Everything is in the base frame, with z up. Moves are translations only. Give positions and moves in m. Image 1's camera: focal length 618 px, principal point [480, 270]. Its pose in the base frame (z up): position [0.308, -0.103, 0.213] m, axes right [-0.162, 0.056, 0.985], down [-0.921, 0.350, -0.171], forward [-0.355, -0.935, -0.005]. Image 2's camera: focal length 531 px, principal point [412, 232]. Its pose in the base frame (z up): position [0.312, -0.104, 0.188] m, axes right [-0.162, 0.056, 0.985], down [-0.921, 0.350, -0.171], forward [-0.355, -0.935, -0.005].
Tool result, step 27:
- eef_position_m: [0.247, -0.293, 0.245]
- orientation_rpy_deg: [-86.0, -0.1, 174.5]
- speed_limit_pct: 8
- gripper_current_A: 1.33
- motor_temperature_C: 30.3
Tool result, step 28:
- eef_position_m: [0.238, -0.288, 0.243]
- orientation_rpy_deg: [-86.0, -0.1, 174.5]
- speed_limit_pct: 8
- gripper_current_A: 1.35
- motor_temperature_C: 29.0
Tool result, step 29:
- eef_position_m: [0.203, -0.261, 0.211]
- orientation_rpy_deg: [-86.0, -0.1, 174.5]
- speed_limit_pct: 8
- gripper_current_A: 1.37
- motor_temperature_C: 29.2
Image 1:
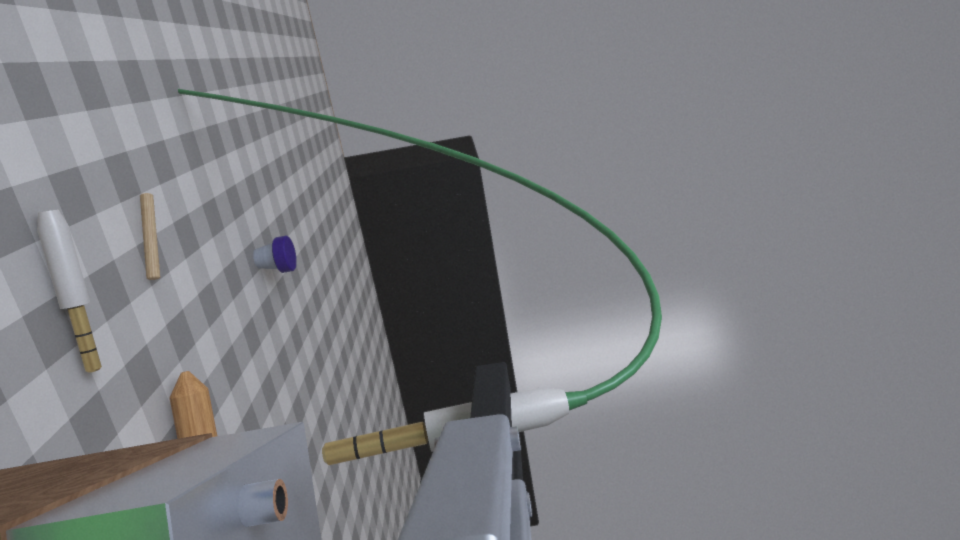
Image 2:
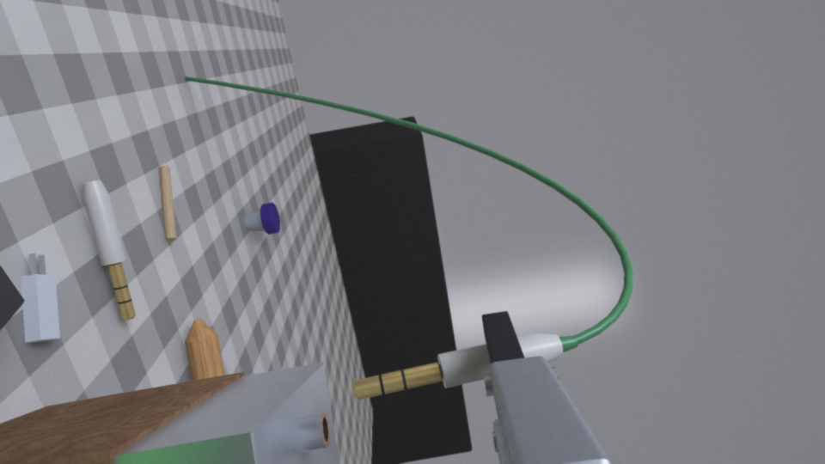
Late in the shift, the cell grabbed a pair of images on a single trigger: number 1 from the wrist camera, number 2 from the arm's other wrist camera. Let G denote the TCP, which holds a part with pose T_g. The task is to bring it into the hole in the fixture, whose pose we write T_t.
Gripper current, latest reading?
1.37 A
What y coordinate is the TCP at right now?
-0.261
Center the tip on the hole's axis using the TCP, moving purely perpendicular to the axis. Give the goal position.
[0.206, -0.241, 0.211]
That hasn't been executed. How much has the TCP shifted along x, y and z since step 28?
[-0.035, 0.027, -0.032]
